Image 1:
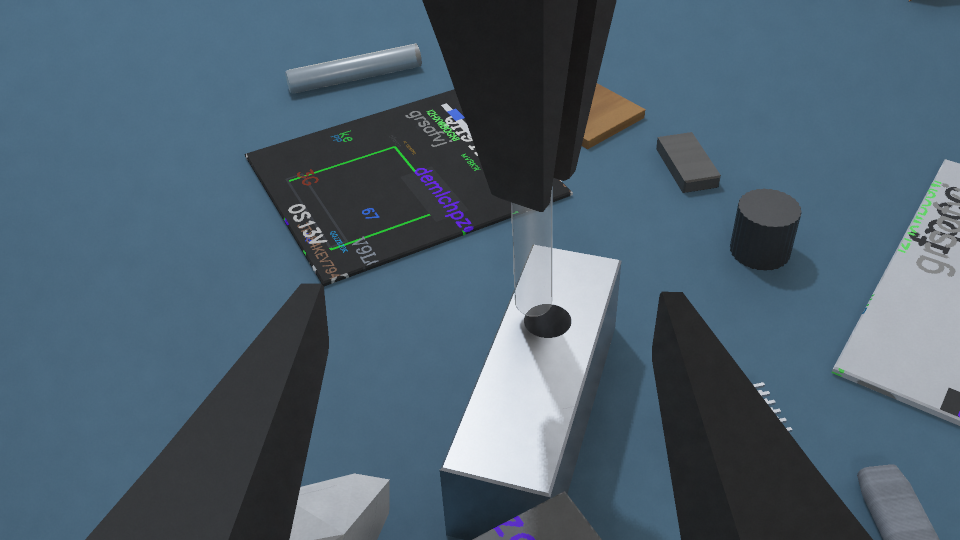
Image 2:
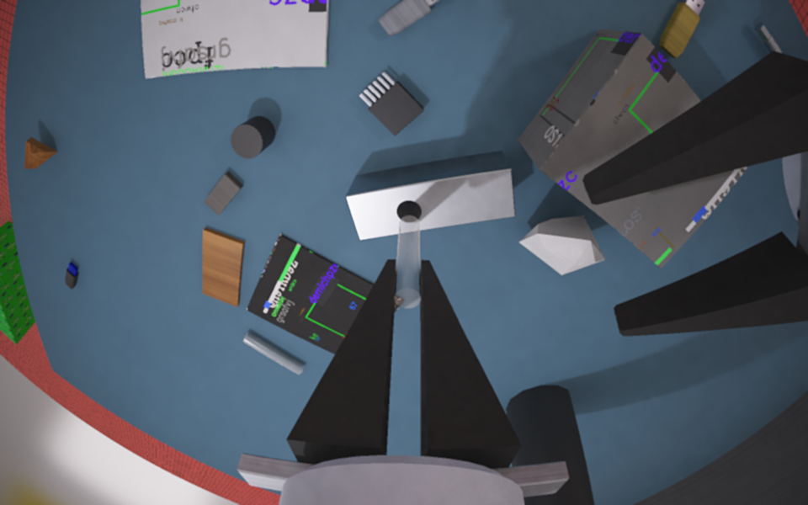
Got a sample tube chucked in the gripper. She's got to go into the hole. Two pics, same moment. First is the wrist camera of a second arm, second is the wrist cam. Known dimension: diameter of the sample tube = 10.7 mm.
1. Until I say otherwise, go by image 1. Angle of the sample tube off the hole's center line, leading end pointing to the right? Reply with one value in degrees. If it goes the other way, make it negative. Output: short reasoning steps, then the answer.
Leading end at (533, 304)
30 mm back along its center line: (532, 227)
If it were straight, that would be at (534, 223)
The difference has a component of 2.1 px to the left
At about 3.77 px/mm, that's 2.1 / 3.77 = 0.6 mm
Its rear end leans asin(0.6 / 30) = 1° that way, so its leading end points to the right
Answer: 1
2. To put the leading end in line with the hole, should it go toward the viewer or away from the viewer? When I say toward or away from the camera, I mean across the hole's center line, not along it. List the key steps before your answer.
Image 1: leading end at (533, 304), hole at (547, 320)
Image 2: leading end at (409, 223), hole at (409, 211)
Let g be the gap along the axis, d the offset away from image 1's camera, and s the offset to the right in image 1
s ≈ -4.1 mm
In image 1 it looks 4.6 mm out along the axis: 0.7 g + 0.71 d + 0.01 s = 4.6
In image 2 it looks 1.0 mm across the axis (right is positive): -0.84 d - 0.54 s = 1.0
Solving: g = 5.2 mm, d = 1.4 mm
Answer: Toward
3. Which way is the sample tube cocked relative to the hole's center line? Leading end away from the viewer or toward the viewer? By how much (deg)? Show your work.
Leading end at (533, 304)
30 mm back along its center line: (532, 227)
If it were straight, that would be at (534, 223)
The difference has a component of 3.2 px toward the viewer
At about 2.42 px/mm, that's 3.2 / 2.42 = 1.3 mm
Its rear end leans asin(1.3 / 30) = 2° that way, so its leading end points away from the viewer
Answer: 2° away
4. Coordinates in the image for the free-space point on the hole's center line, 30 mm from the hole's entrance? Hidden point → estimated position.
(549, 242)
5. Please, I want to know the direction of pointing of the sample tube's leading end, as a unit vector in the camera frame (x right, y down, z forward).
[0.05, 0.71, 0.71]
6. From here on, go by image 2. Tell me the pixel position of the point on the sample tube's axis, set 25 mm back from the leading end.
(408, 248)
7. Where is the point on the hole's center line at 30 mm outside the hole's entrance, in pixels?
(405, 240)
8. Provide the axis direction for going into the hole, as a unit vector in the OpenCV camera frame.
[0.07, -0.56, 0.83]
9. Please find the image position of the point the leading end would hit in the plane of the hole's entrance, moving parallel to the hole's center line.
(409, 218)
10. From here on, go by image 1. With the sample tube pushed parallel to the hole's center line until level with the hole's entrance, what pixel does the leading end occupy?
(533, 316)
